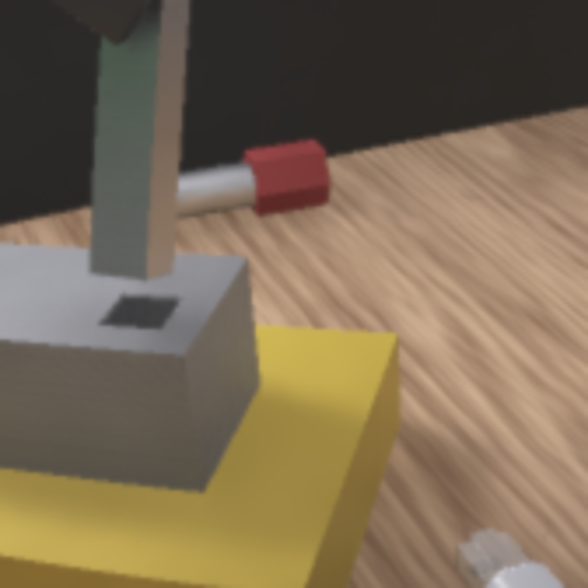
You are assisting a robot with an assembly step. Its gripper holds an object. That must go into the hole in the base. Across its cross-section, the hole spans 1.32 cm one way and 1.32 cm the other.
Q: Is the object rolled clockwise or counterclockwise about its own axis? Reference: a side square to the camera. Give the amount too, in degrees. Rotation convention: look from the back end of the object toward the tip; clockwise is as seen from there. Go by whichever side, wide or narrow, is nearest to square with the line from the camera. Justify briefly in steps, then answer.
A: Across its tip, its midline runs from x=104, y=270 to x=160, y=277
Square to the camera, that would run from x=100, y=272 to x=163, y=275
So it's rolled about 26° clockwise
So: Clockwise, 26°
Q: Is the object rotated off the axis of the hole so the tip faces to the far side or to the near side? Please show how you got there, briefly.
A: If it were straight, the object would be seen about 64° from end-on
It's seen about 81° from end-on
Its back end leans 81 - 64 = 17° to the far side, so its tip points to the near side
So: Near side
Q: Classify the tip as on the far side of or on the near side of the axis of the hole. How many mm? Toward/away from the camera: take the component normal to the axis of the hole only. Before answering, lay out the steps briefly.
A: Tip at x=131, y=273, hole at x=141, y=310
Gap along the axis ≈ 9.8 mm
Pushed straight in, it lands at x=137, y=316
Its miss has a component of 4.7 px to the near side
Scale that way ≈ 2.23 px/mm
Offset = 4.7 / 2.23 = 2.1 mm
So: Near side, 2.1 mm
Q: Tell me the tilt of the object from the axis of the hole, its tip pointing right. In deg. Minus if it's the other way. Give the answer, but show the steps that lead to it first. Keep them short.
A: Tip at x=131, y=273
50 mm back along its center line: x=145, y=26
If it were straight, that would be at x=100, y=36
The difference has a component of 46.8 px right
At about 5.12 px/mm, that's 46.8 / 5.12 = 9.1 mm
Its back end leans asin(9.1 / 50) = 10° that way, so its tip points left
So: -10
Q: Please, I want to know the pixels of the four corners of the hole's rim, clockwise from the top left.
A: x=124, y=294, x=181, y=298, x=159, y=328, x=100, y=323
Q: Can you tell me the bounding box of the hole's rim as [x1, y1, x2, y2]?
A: [100, 294, 181, 328]
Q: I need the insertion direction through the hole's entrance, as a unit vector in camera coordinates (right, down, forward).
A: [0.04, 0.91, 0.42]
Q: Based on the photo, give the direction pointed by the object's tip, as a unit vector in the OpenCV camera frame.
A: [-0.07, 0.99, 0.11]
